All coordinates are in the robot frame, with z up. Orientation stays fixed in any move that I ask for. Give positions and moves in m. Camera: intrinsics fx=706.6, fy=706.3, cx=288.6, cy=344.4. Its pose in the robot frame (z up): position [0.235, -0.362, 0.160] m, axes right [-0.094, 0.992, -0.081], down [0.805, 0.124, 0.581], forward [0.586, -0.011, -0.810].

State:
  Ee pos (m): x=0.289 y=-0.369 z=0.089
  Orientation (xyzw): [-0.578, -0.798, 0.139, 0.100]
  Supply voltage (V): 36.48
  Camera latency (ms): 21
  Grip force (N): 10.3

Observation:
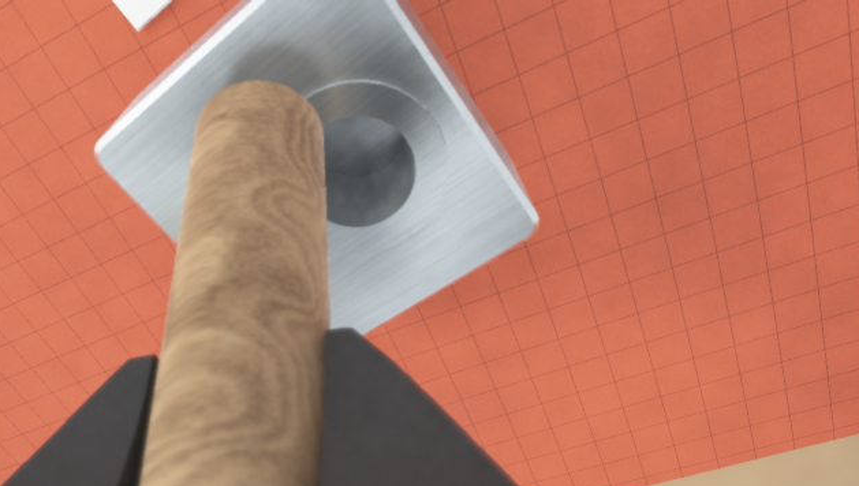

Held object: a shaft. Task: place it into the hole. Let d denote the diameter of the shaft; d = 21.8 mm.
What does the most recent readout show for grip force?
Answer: 10.3 N
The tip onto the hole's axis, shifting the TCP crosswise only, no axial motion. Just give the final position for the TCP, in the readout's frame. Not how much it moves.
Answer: x=0.297 y=-0.351 z=0.089
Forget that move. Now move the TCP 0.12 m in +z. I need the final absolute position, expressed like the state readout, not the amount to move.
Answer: x=0.289 y=-0.369 z=0.209
